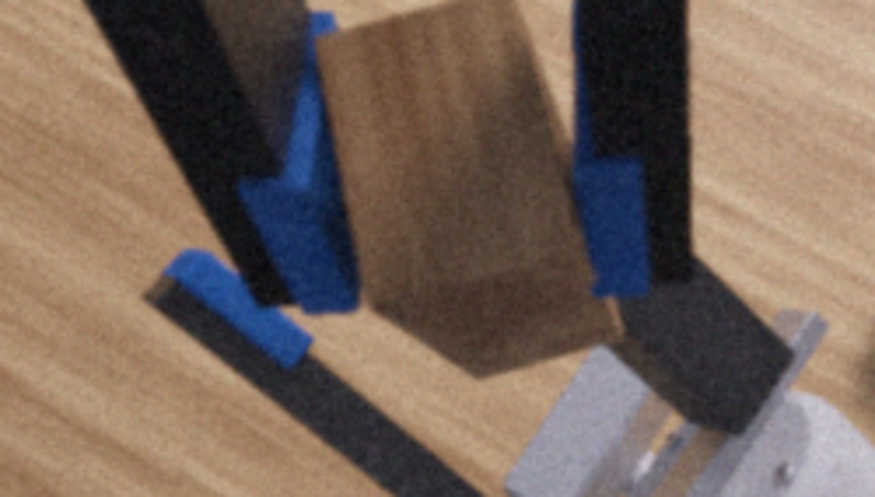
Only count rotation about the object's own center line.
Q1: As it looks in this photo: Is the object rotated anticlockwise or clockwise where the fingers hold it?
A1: Anticlockwise
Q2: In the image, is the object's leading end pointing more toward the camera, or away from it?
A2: Away
